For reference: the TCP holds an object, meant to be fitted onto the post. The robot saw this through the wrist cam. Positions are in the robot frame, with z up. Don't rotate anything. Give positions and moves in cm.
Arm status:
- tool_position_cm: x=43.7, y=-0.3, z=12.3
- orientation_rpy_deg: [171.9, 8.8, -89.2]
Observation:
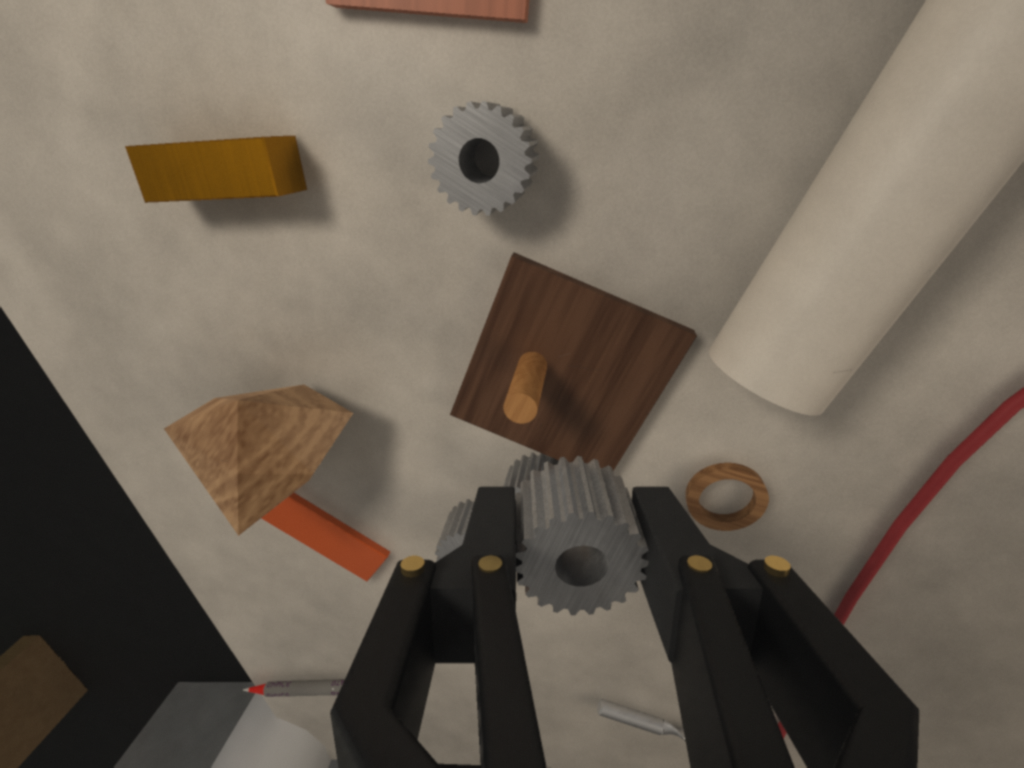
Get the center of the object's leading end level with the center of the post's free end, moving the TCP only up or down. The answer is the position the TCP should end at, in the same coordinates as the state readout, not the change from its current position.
x=43.7, y=-0.3, z=9.0
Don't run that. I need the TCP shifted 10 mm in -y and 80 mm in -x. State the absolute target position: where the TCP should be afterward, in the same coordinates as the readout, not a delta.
x=35.7, y=-1.3, z=12.3
